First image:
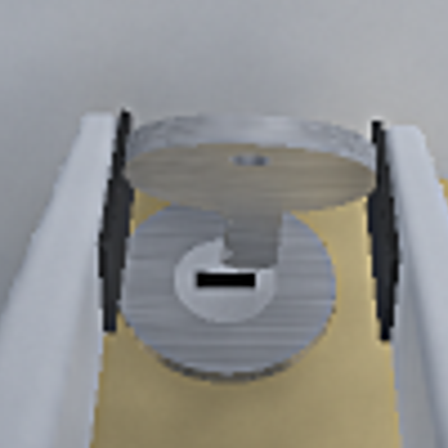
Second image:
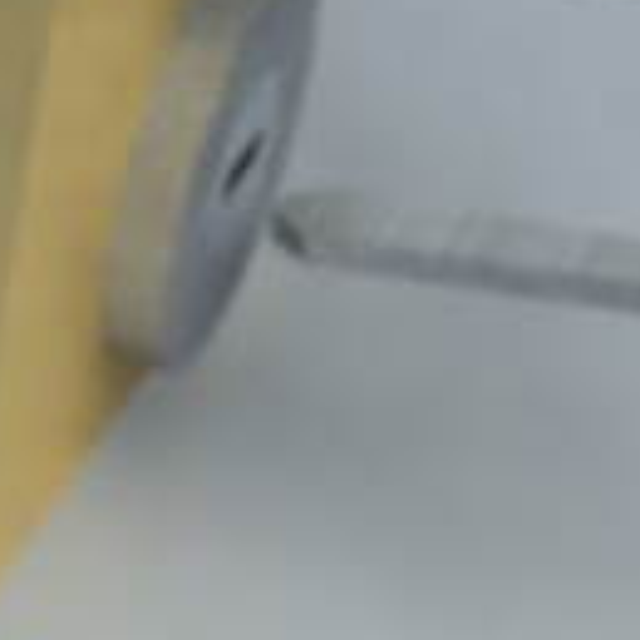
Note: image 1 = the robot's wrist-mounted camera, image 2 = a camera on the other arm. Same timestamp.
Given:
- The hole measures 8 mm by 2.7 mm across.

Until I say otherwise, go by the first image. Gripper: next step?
Tilt the held workpiece's tail end 10.7 degrees farther from the camera, pivoting on its tip. Move the held workpiece 2.9 mm left and 1.4 mm closer to the camera. Then guide it straight in.
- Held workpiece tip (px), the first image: (247, 262)
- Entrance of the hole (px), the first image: (225, 281)
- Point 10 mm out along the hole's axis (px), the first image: (225, 252)
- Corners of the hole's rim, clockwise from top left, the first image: (195, 271), (255, 273), (255, 289), (195, 288)
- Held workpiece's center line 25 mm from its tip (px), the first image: (248, 216)
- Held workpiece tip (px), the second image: (277, 218)
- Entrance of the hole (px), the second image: (242, 165)
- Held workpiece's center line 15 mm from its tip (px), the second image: (499, 250)
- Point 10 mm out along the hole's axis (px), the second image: (384, 210)
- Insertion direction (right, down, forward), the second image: [-0.89, -0.30, 0.35]
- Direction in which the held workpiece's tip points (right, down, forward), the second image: [-0.88, -0.14, 0.44]
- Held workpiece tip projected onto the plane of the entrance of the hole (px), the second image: (224, 201)
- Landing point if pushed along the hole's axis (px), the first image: (247, 273)

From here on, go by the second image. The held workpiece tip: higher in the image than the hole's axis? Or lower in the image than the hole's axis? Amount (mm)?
2.7 mm lower

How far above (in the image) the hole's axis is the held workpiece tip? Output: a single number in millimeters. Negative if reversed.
-2.7
